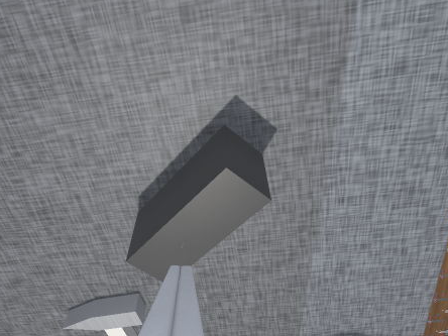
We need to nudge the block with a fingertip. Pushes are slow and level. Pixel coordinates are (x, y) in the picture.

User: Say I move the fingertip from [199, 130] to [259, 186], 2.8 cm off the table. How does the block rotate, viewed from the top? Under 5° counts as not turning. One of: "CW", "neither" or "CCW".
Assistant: CW
